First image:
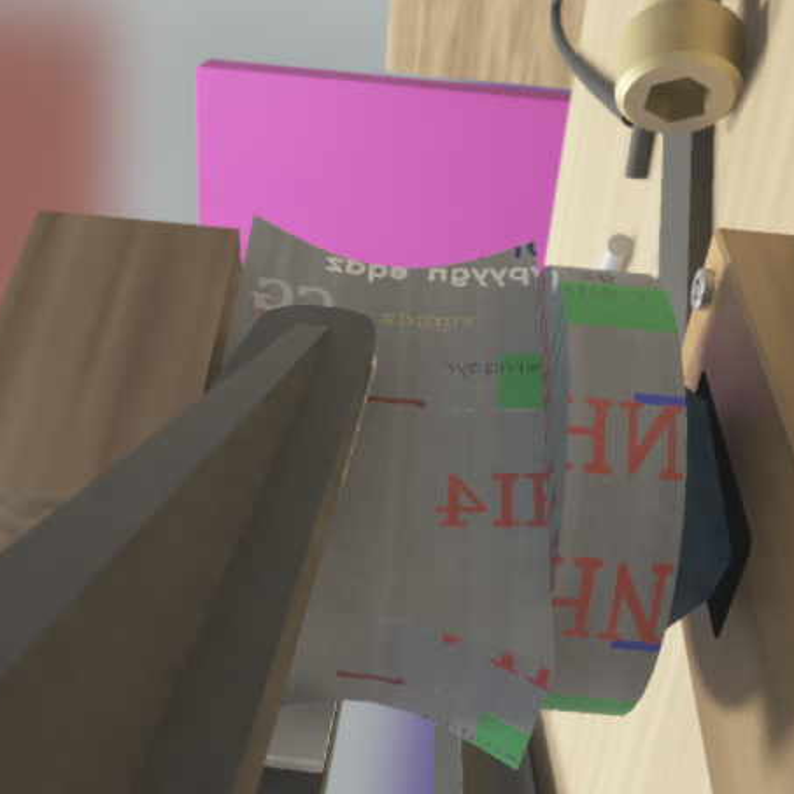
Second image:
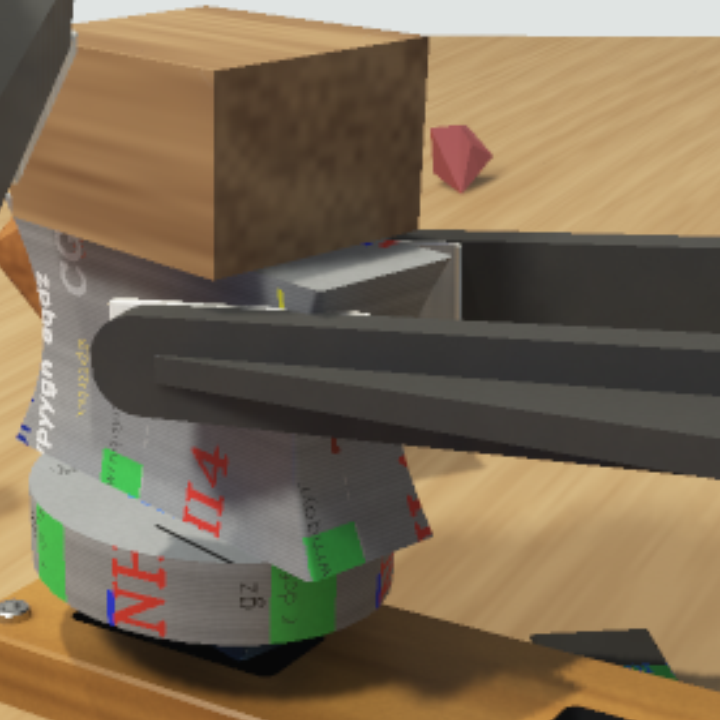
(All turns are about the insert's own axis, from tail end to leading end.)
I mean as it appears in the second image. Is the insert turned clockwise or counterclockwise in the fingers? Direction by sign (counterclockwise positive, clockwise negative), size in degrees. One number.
-24.6
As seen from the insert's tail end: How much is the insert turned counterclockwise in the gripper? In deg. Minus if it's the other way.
-24.6
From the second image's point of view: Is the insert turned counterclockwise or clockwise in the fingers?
clockwise
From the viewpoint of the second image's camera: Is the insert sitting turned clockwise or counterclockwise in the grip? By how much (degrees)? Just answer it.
24.6° clockwise
